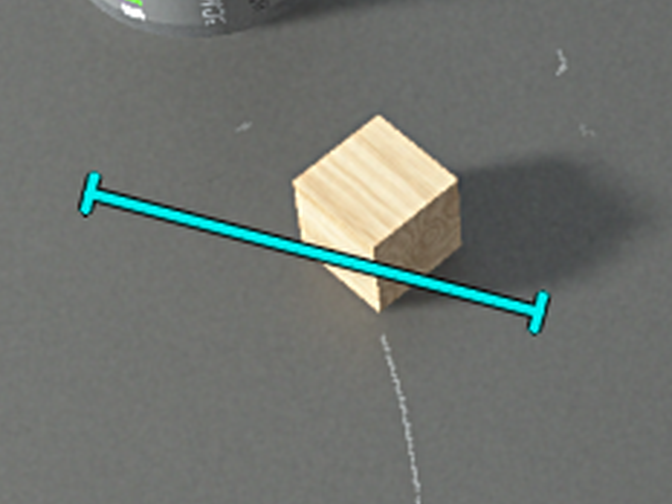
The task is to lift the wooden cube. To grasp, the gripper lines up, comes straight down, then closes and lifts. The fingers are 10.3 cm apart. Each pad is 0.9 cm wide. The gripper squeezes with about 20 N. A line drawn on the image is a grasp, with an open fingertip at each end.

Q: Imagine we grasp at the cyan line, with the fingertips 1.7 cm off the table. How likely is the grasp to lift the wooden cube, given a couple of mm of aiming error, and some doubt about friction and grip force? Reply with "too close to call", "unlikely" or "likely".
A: unlikely
